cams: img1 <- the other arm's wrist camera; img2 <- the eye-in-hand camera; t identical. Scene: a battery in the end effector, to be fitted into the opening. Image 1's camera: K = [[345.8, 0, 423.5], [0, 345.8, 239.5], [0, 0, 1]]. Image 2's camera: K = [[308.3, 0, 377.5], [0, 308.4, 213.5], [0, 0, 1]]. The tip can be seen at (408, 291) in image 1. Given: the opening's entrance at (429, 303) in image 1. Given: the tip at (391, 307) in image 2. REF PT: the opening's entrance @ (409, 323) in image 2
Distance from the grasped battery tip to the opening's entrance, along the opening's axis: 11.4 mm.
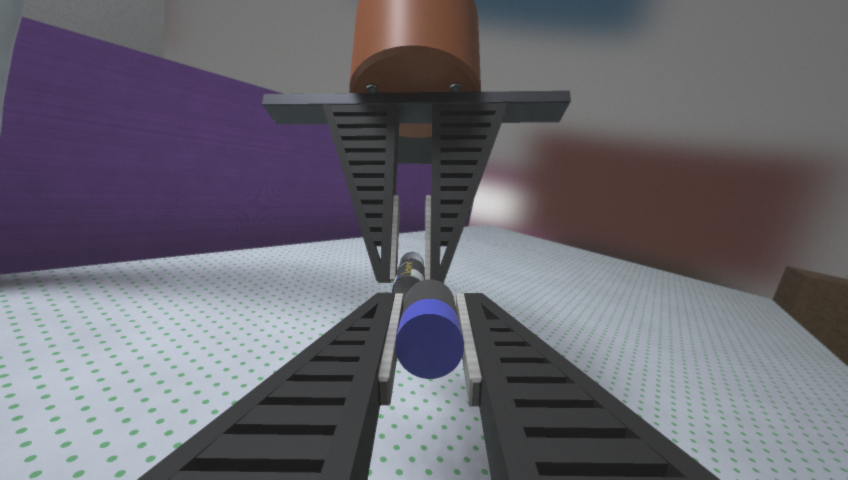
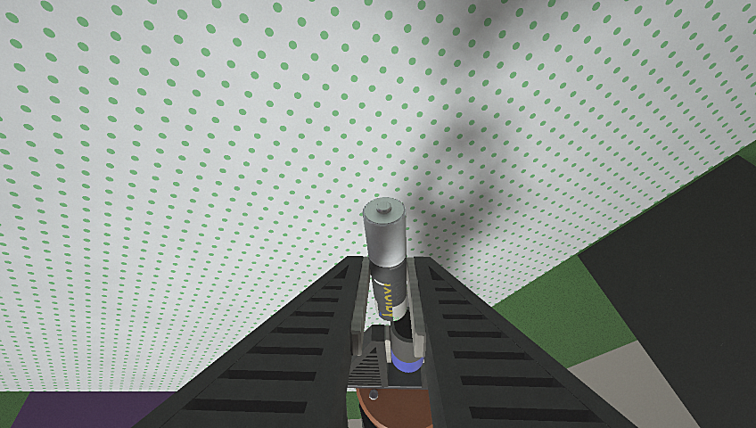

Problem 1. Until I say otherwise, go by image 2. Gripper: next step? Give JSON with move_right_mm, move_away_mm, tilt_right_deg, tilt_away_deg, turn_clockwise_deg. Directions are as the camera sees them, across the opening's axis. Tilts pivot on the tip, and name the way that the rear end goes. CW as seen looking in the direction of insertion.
{"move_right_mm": 6.4, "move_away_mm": 0.4, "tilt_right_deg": 2, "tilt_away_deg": 0, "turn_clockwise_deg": 0}
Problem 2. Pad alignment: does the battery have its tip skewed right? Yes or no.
yes
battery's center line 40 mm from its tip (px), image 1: (411, 265)
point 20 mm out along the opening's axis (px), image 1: (429, 284)
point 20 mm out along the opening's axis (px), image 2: (411, 293)
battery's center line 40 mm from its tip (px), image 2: (384, 221)
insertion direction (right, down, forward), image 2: [0.04, 0.73, 0.68]
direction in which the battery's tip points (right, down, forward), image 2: [0.07, 0.74, 0.67]
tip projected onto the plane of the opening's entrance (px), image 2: (391, 323)
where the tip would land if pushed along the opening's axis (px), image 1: (406, 303)
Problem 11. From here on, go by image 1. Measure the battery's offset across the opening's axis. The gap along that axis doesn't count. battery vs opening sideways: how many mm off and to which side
6.4 mm, left
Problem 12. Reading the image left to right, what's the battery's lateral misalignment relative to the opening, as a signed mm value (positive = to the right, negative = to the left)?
-6.4 mm
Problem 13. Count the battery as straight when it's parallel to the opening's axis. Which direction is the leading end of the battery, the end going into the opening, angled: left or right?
right
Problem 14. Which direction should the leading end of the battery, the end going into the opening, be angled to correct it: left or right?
left
